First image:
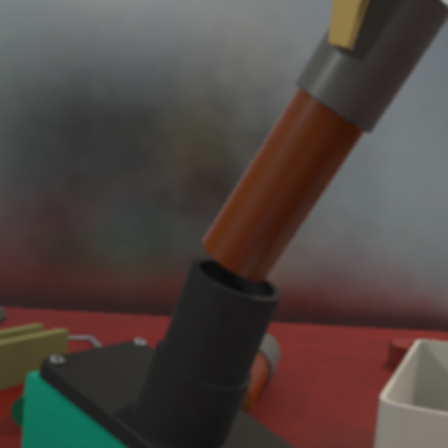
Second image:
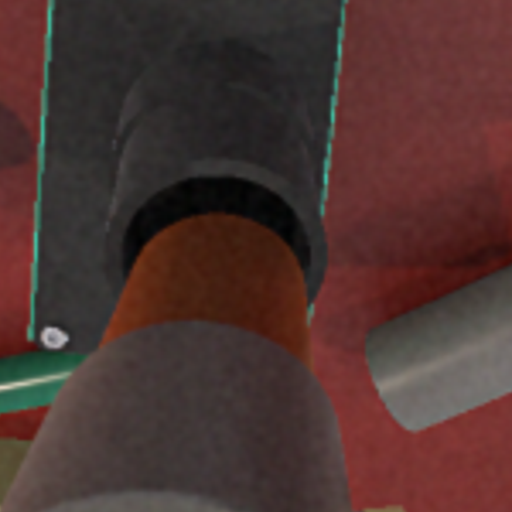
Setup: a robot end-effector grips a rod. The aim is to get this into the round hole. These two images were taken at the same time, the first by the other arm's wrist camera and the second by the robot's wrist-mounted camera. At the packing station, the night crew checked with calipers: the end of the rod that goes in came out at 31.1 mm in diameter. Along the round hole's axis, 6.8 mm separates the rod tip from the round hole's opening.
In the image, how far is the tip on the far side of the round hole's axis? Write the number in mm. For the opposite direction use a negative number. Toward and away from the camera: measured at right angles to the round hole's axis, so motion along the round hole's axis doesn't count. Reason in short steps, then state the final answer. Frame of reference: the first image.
The first image: tip at (234, 259), round hole at (237, 278)
The second image: tip at (216, 295), round hole at (215, 258)
Let g be the gap along the axis, d the offset away from the first image's camera, and s the offset to the right in the first image
s ≈ -4.0 mm
In the first image it looks 7.0 mm out along the axis: 0.96 g + 0.29 d = 7.0
In the second image it looks 0.2 mm across the axis (right is positive): -0.91 d - 0.42 s = 0.2
Solving: g = 6.8 mm, d = 1.6 mm
So: 1.6
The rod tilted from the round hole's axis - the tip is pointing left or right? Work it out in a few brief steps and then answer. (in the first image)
Tip at (234, 259)
50 mm back along its center line: (299, 159)
If it were straight, that would be at (278, 147)
The difference has a component of 24.2 px right
At about 2.5 px/mm, that's 24.2 / 2.5 = 9.7 mm
Its rear end leans asin(9.7 / 50) = 11° that way, so its tip points left
So: left
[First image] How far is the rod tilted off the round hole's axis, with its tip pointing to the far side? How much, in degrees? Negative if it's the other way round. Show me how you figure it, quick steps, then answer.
If it were straight, the rod would be seen about 75° from end-on
It's seen about 72° from end-on
Its rear end leans 75 - 72 = 3° to the near side, so its tip points to the far side
So: 3
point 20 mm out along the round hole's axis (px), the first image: (254, 235)
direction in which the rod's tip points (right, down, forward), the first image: [-0.54, 0.79, 0.28]
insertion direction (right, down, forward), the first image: [-0.37, 0.89, 0.26]
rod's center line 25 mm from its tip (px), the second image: (210, 336)
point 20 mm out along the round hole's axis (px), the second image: (215, 308)
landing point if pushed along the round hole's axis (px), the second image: (216, 279)
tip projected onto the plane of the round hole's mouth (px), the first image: (229, 273)
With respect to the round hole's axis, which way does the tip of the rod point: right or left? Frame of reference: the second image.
right
